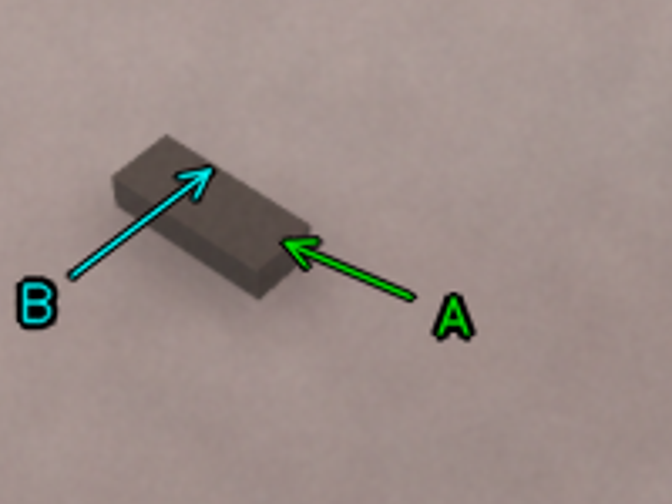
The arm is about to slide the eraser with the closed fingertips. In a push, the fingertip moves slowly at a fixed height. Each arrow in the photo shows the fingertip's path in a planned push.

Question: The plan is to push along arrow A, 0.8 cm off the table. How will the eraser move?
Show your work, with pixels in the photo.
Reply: The push goes from [411, 297] to [286, 243].
In the photo, it goes mostly left.
The center of mass is at [211, 215].
The push's line passes through the center of mass.
Pushing left, through the center of mass, slides it with almost no turn.
Answer: It slides along with almost no turn.
